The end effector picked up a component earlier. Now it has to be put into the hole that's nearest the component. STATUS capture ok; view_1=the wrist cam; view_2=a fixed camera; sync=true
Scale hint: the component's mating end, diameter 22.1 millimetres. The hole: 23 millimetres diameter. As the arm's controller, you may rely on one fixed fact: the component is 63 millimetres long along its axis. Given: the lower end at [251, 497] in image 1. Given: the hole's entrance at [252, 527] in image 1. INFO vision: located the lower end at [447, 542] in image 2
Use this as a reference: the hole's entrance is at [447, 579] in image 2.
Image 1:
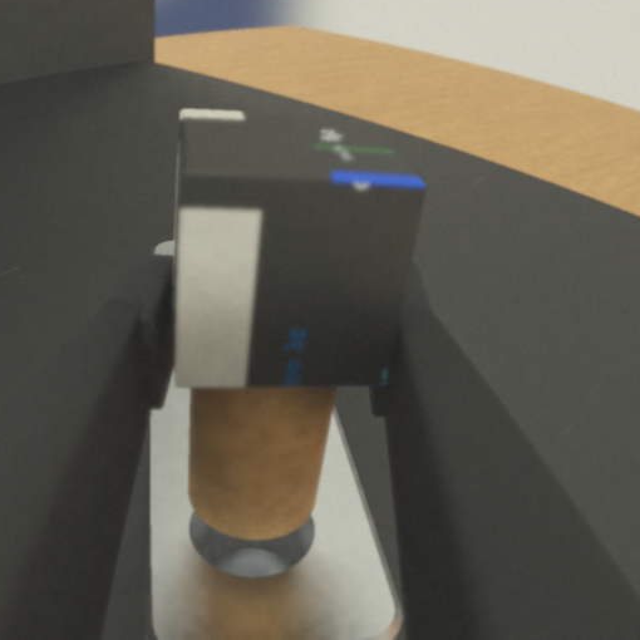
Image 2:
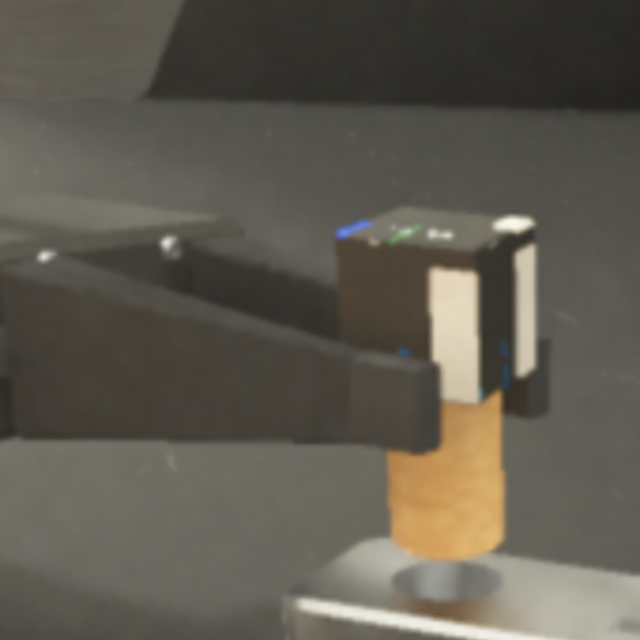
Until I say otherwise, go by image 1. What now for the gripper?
Swing the component's rear end 3.0° to the left, pivoting on its lower end. Then guide it straight in.
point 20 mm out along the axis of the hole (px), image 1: [254, 447]
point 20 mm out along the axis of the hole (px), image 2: [446, 485]
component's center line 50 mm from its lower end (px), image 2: [439, 295]
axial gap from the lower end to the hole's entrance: 8.0 mm
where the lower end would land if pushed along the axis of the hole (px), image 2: [448, 579]
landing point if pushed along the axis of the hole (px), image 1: [250, 527]

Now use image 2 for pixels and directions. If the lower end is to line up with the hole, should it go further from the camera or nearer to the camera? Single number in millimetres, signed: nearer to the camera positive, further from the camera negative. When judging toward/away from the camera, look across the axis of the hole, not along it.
0.2
